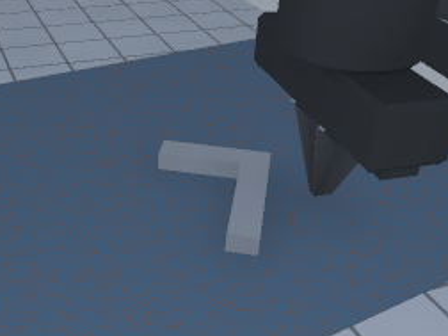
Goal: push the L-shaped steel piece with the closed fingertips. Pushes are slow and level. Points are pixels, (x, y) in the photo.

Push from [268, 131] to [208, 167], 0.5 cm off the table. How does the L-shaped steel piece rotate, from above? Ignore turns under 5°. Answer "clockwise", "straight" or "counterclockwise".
counterclockwise
